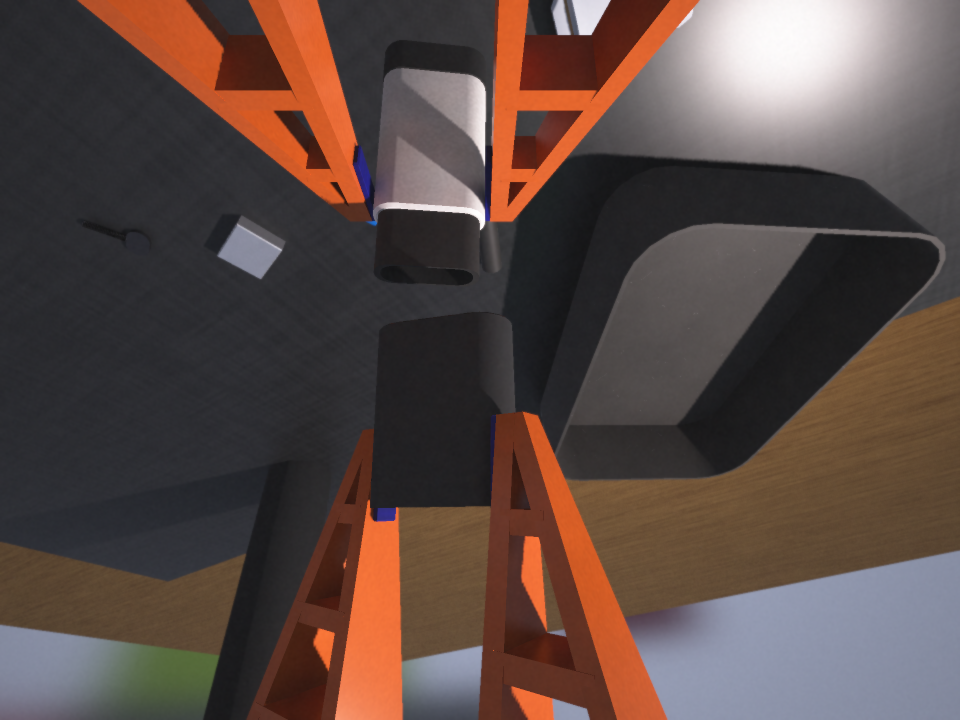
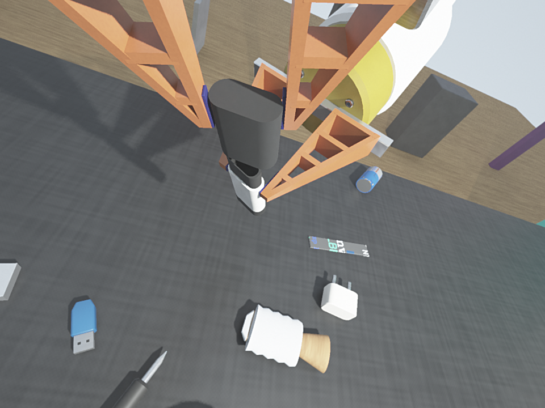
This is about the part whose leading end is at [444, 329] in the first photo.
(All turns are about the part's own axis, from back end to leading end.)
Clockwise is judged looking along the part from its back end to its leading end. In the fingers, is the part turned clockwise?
Yes

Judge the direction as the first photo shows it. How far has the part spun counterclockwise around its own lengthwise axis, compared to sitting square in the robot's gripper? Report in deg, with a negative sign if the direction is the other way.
-21

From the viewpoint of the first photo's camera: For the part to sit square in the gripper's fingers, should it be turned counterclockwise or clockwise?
Counterclockwise
